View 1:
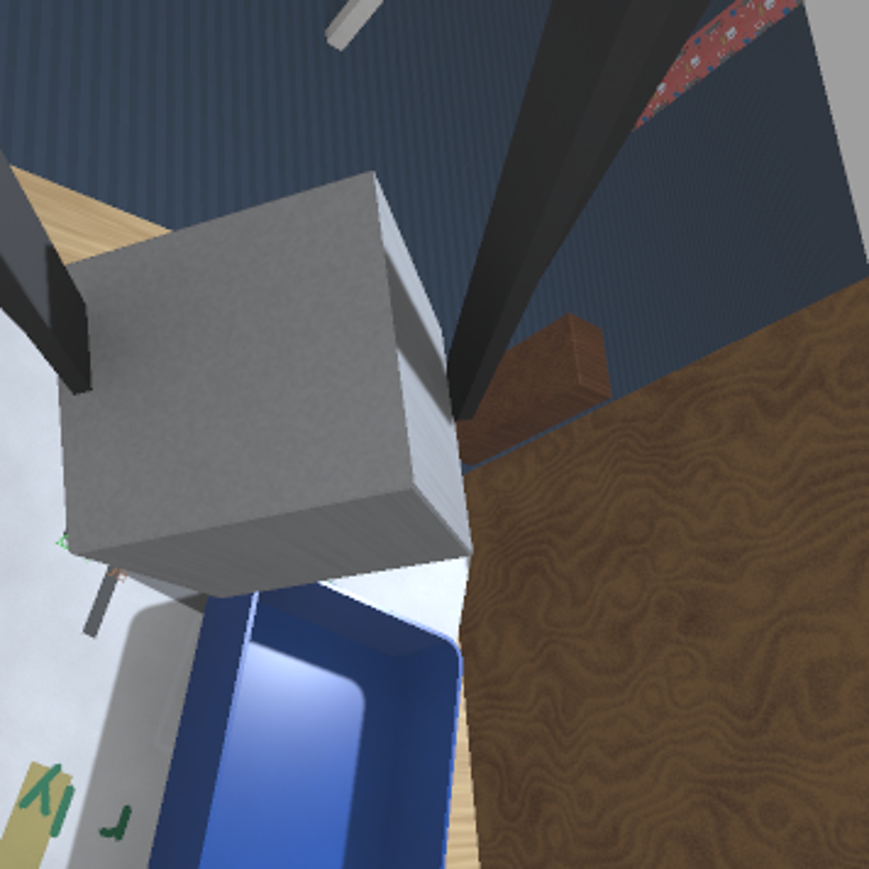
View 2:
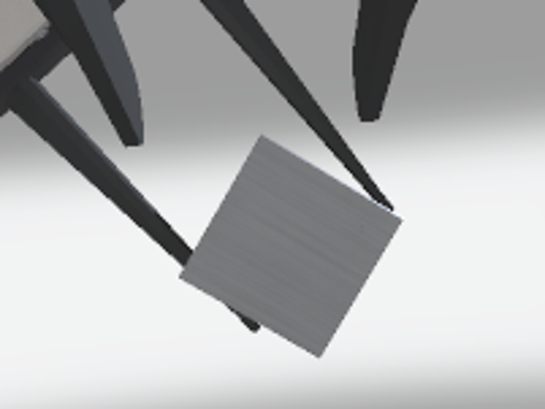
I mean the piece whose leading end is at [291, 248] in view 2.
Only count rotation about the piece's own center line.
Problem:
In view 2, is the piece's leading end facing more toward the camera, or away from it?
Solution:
toward
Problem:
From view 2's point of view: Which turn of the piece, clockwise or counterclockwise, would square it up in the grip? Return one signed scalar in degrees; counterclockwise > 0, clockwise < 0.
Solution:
-18
